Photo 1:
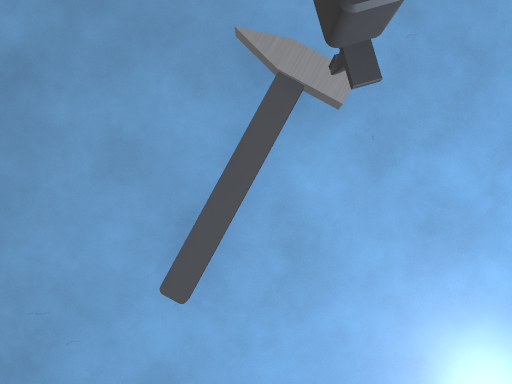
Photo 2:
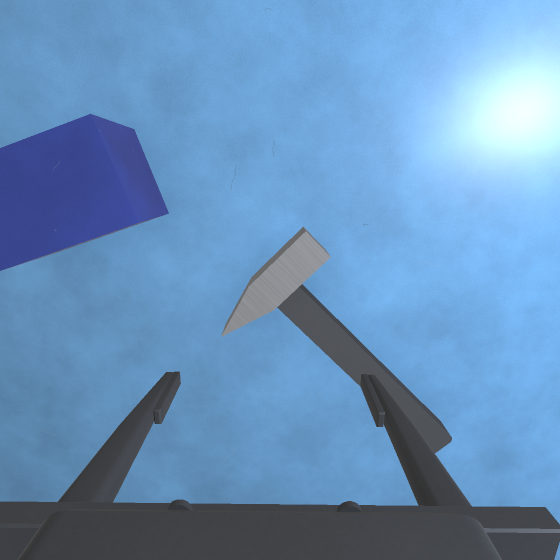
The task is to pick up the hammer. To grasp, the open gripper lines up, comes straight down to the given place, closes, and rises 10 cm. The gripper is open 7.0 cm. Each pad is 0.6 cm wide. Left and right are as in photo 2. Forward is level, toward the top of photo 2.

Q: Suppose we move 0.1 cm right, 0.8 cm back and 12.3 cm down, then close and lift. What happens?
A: The fingers miss it, and close on air.
